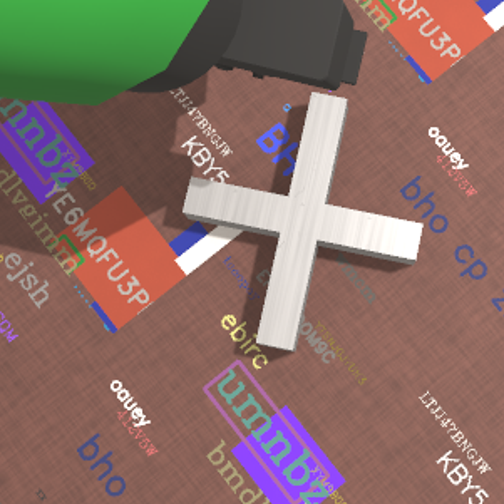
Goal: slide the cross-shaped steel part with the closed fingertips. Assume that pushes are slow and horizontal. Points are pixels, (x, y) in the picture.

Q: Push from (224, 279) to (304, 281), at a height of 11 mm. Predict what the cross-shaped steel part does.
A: It slides, and turns counterclockwise by about 25° (seen from above).
